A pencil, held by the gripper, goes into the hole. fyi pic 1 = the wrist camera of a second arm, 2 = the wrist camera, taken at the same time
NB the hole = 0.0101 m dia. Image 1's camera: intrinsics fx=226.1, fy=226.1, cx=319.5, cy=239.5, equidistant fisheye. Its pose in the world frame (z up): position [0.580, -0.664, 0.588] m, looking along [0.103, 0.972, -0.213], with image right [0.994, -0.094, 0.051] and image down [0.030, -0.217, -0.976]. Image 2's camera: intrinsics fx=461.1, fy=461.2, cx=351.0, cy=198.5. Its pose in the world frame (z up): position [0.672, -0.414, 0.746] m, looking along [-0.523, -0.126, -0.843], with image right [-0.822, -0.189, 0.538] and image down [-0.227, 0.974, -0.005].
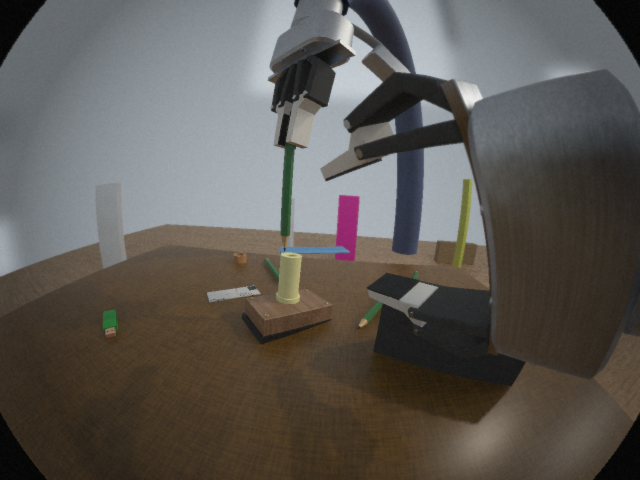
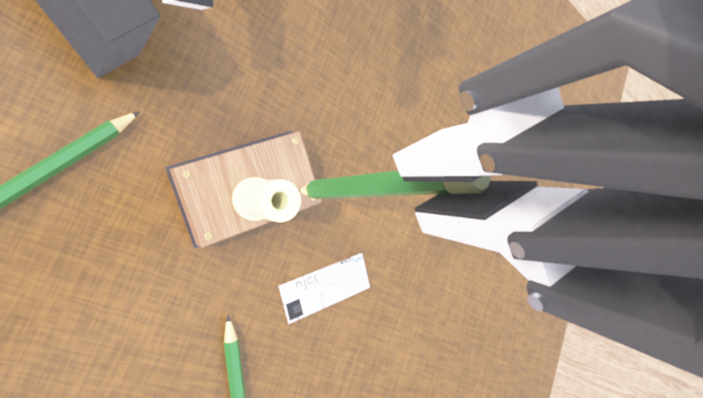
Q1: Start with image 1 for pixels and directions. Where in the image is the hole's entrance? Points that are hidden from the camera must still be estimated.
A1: (291, 255)
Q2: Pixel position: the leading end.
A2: (284, 251)
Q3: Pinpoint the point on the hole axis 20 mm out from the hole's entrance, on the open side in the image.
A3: (293, 236)
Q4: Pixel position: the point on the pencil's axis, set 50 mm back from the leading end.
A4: (286, 201)
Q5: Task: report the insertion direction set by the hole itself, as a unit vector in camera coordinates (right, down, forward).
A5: [-0.11, 0.98, 0.16]
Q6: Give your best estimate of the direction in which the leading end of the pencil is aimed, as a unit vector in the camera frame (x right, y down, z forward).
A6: [-0.07, 0.97, 0.22]
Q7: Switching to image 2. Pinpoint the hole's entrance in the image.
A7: (280, 200)
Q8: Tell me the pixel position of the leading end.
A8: (299, 190)
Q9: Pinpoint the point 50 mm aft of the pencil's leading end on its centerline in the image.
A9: (349, 187)
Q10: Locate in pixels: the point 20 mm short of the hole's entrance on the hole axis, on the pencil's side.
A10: (294, 201)
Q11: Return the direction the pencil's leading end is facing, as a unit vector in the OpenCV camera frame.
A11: [-0.53, 0.02, 0.85]
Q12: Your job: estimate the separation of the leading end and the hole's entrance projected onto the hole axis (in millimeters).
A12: 4.9 mm
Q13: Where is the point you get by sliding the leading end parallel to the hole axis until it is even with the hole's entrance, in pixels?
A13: (296, 190)
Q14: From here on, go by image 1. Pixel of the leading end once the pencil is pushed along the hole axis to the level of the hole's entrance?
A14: (284, 256)
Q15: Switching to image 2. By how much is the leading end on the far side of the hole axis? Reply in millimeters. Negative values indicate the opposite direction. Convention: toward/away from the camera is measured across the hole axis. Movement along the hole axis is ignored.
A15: 8.3
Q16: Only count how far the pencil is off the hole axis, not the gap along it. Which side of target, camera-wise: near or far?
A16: Far.
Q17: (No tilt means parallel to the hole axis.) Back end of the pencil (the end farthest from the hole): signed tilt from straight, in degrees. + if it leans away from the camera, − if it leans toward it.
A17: 4°
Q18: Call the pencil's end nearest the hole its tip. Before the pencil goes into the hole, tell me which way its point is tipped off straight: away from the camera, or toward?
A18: Toward
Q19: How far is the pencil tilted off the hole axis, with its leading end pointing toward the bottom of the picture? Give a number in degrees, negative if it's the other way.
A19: 2
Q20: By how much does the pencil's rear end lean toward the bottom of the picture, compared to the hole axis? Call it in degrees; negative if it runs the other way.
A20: -2
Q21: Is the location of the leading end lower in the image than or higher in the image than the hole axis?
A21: higher
